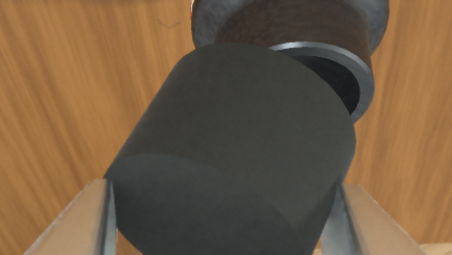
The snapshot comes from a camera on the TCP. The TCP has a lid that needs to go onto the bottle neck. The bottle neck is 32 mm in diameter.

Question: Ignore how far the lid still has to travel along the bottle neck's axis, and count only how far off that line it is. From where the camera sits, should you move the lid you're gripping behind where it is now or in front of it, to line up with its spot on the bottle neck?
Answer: Behind
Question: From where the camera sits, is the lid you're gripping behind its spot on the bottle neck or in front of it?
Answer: In front
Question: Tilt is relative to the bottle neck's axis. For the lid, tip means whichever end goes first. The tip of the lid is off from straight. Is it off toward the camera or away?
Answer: away
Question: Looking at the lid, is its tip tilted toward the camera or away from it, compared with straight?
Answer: away
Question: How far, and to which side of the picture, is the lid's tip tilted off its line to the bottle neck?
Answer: 23.0° to the right
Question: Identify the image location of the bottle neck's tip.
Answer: [294, 101]
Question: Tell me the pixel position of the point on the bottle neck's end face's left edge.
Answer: [219, 108]
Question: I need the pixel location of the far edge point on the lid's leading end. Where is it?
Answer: [259, 187]
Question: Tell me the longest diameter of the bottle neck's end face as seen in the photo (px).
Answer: 153
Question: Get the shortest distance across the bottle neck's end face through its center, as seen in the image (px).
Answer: 98
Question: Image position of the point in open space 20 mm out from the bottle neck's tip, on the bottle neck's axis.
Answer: [300, 182]
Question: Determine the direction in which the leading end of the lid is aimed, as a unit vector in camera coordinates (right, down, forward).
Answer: [0.42, -0.78, 0.47]
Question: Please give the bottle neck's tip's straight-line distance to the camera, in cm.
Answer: 15.0 cm
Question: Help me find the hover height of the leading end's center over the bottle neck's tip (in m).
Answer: 0.0105
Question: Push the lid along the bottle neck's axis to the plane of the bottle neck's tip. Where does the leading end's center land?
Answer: [255, 81]
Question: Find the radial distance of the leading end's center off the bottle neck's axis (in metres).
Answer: 0.0102
